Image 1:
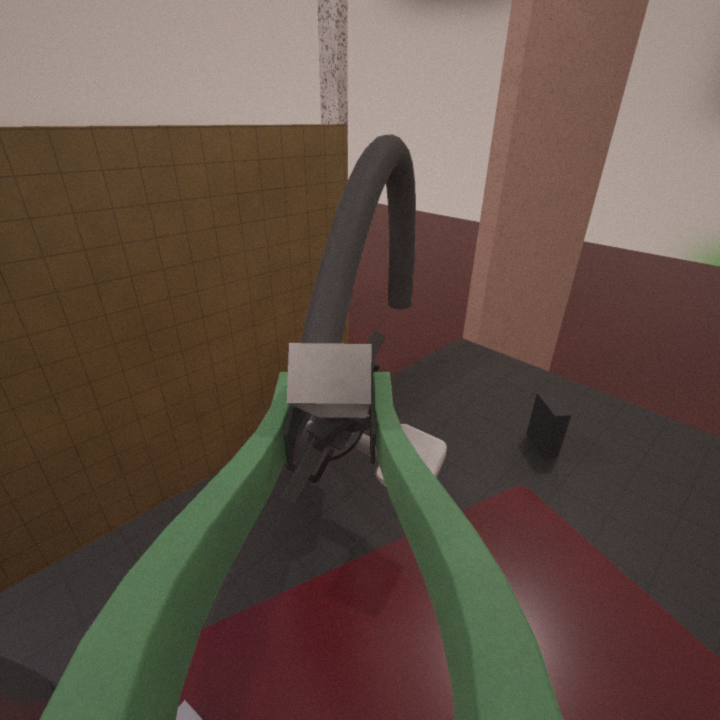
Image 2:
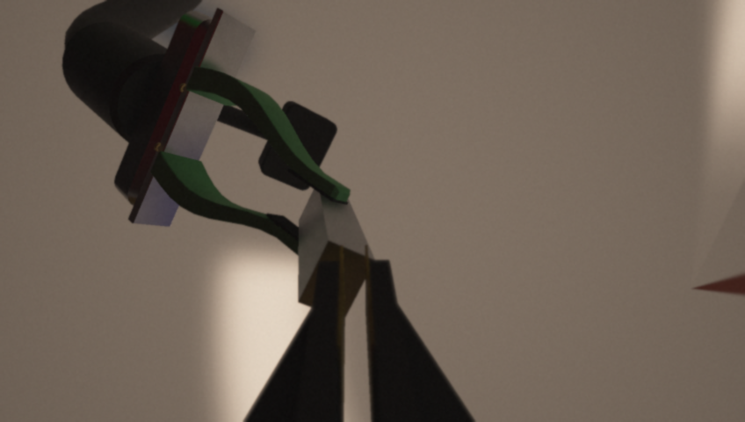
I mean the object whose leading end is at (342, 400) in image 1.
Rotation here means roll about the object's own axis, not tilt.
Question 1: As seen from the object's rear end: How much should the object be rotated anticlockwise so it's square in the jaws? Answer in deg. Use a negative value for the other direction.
1
